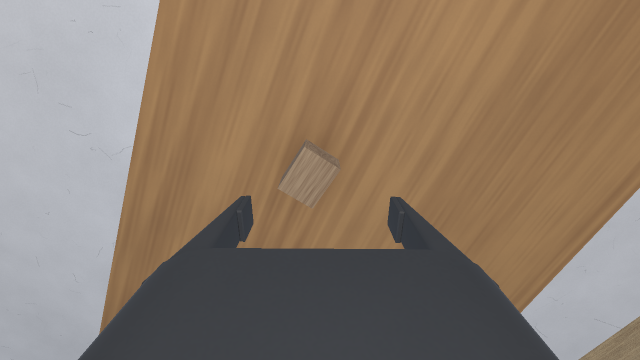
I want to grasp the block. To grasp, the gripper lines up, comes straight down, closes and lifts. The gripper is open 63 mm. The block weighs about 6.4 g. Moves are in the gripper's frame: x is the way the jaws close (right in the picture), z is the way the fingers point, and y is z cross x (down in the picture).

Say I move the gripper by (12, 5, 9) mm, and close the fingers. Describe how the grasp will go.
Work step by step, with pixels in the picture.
Open fingertips: (282, 209) and (407, 210)
Their height above the table: 29 mm
Way in: clear.
Between the pads: nothing. They close 12 mm short of it.
Answer: The fingers miss it, and close on air.
